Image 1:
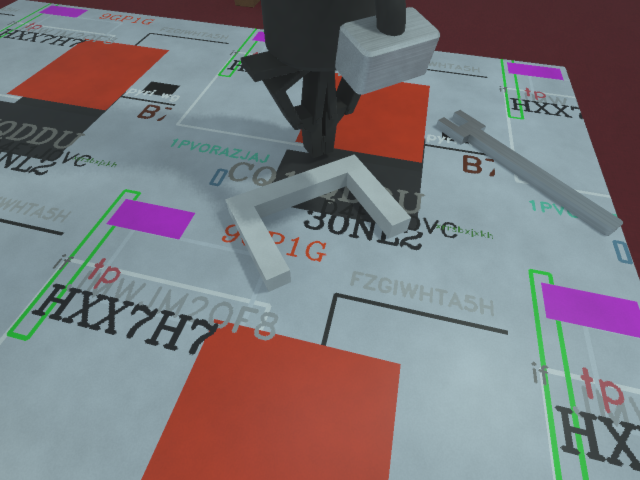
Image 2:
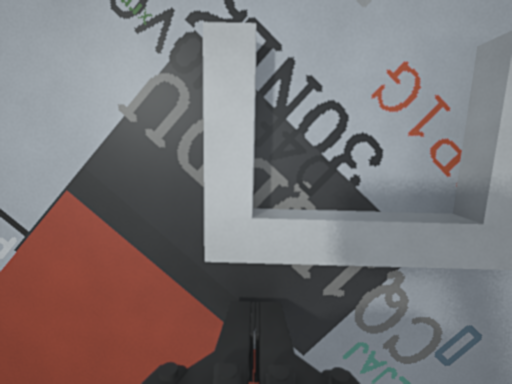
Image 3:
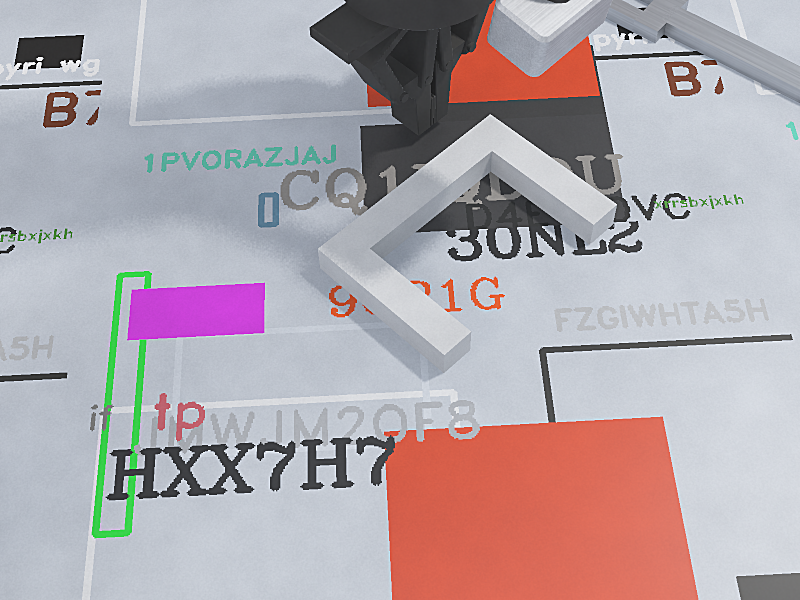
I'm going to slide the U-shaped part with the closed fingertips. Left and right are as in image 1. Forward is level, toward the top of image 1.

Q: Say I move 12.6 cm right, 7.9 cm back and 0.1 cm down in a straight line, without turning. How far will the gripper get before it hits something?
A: About 2.2 cm
